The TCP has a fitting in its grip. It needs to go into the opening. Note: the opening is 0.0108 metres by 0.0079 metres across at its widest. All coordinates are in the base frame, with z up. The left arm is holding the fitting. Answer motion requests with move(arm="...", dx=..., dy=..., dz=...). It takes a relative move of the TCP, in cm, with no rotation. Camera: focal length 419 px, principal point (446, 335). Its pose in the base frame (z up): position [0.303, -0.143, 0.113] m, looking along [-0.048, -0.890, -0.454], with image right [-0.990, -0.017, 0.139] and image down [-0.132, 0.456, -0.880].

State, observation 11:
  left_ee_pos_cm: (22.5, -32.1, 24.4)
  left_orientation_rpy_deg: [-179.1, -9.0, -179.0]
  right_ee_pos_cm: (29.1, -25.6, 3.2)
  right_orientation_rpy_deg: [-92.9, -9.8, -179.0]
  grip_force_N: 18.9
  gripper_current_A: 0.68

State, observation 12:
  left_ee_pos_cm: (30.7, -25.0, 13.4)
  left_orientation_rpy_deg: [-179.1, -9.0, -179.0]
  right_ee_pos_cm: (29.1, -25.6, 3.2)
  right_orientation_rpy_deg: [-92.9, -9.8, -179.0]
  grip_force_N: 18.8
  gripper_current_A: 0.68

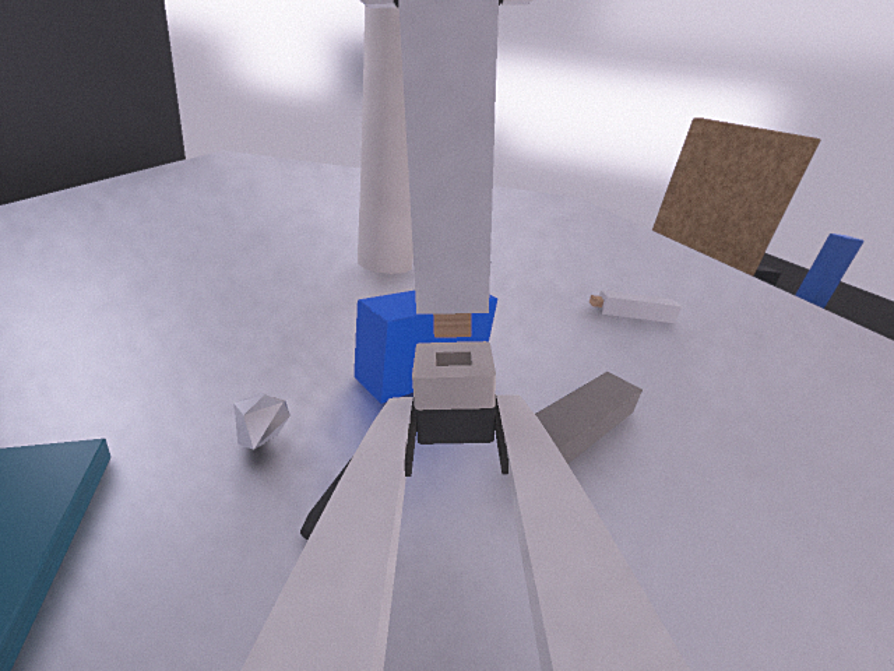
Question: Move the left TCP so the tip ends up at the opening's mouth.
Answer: move(arm="left", dx=-0.2, dy=0.0, dz=-0.9)

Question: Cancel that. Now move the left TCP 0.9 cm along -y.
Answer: move(arm="left", dx=0.0, dy=-0.9, dz=0.0)

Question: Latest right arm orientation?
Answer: [-92.9, -9.8, -179.0]
